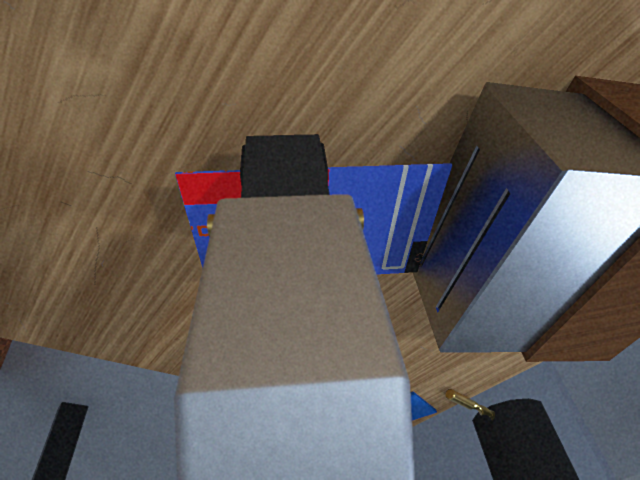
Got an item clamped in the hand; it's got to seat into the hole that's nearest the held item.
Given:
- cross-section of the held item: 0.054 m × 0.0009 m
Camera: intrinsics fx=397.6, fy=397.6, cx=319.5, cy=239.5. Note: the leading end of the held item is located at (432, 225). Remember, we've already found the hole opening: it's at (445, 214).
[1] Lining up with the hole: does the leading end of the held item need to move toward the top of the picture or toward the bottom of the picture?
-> up
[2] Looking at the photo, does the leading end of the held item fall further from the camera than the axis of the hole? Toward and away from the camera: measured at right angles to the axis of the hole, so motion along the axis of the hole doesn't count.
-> yes
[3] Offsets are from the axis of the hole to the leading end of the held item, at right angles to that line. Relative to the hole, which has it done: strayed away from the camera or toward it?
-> away
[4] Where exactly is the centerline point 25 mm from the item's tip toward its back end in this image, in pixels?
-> (365, 228)
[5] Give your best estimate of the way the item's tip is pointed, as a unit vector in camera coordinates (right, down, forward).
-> [1.00, -0.05, 0.08]
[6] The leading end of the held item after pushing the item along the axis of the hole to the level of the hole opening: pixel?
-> (441, 225)
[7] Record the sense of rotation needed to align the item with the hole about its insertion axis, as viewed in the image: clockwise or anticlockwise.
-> anticlockwise
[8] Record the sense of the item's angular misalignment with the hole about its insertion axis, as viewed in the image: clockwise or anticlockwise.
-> clockwise
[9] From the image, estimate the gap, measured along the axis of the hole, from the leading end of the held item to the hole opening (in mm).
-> 4
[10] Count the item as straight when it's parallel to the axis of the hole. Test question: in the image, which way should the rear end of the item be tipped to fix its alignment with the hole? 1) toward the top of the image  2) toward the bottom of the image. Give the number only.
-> 1
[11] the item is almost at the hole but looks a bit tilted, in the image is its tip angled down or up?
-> its tip is angled up.
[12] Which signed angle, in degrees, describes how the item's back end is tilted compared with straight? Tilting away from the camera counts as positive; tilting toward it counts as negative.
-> +5.1°
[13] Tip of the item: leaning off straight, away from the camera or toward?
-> Toward
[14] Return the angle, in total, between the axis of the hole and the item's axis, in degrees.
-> 7.5
